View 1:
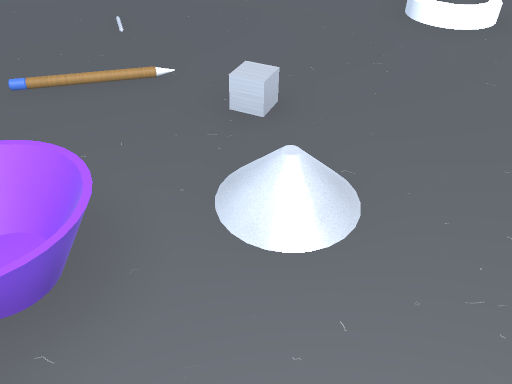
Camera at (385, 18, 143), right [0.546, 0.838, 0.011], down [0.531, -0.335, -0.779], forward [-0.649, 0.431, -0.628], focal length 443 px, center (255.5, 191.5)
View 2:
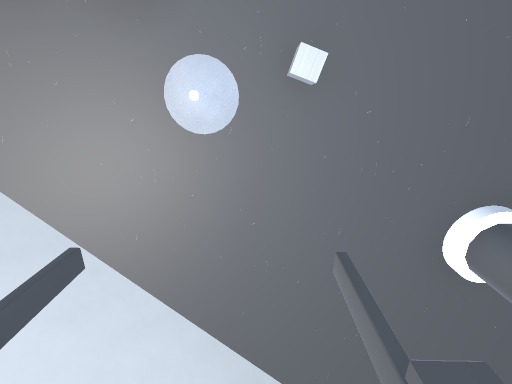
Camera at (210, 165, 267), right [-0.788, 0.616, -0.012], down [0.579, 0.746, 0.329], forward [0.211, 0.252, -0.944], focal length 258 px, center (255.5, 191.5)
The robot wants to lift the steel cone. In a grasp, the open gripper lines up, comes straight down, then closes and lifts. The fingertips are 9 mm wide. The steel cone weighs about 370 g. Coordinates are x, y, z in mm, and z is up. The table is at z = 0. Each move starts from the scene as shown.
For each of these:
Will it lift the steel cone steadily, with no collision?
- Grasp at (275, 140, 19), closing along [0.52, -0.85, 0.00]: No
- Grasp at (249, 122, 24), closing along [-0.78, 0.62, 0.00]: No
